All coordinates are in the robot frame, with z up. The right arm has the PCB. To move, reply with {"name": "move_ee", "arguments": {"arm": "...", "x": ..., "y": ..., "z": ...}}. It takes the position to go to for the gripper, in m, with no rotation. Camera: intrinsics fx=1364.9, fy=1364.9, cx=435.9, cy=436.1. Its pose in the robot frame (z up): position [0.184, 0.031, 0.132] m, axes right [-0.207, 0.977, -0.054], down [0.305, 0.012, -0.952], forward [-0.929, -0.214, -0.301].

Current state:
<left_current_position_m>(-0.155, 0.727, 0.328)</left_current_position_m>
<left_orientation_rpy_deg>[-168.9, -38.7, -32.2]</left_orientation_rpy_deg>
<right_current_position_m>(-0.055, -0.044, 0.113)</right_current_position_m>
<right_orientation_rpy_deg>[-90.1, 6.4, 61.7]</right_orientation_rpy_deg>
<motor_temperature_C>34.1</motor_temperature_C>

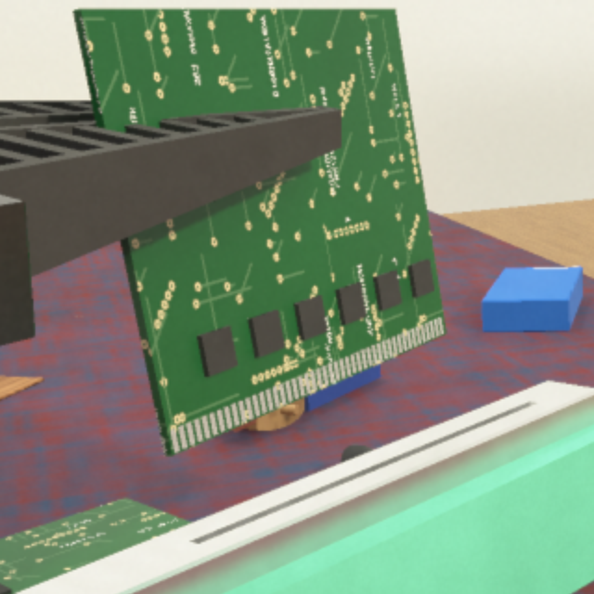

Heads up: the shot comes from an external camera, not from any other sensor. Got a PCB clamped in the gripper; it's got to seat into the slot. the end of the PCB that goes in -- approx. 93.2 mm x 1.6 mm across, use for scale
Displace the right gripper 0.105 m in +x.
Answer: {"name": "move_ee", "arguments": {"arm": "right", "x": 0.050, "y": -0.044, "z": 0.113}}
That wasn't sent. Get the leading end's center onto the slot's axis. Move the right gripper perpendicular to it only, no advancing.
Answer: {"name": "move_ee", "arguments": {"arm": "right", "x": -0.059, "y": -0.035, "z": 0.113}}
